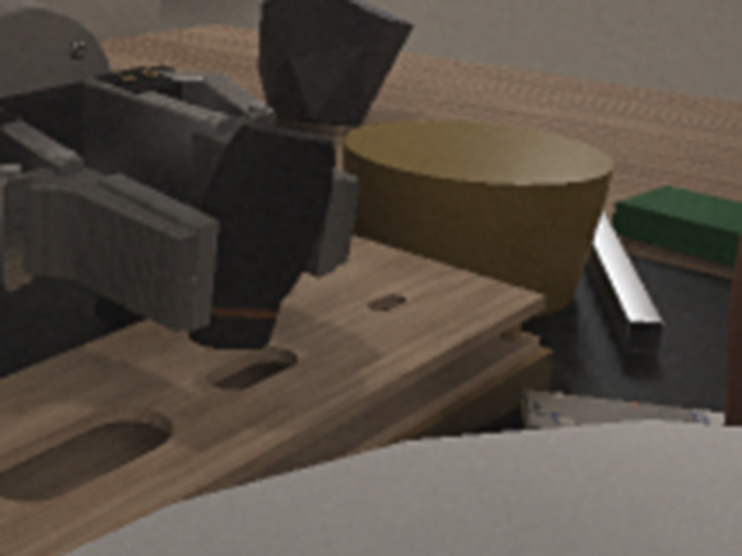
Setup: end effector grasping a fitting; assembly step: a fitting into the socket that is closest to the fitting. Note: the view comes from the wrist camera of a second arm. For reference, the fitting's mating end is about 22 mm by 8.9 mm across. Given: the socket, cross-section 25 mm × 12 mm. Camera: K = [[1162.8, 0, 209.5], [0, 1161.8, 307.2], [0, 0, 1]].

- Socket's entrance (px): (252, 367)
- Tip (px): (228, 341)
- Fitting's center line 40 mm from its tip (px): (278, 171)
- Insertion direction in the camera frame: [0.01, 0.91, 0.41]
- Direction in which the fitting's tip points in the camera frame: [-0.26, 0.92, 0.28]
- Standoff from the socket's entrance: 6.2 mm
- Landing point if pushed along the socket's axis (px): (228, 365)

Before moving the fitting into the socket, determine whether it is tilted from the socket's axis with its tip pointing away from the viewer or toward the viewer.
Toward

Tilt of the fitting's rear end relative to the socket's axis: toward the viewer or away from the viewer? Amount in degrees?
Away, 8°

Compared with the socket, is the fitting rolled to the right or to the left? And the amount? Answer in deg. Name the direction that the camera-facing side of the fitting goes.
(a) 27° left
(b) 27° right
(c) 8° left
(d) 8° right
c

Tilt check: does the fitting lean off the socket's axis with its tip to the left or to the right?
Left

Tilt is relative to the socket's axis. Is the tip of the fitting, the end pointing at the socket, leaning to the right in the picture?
No
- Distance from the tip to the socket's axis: 5.6 mm
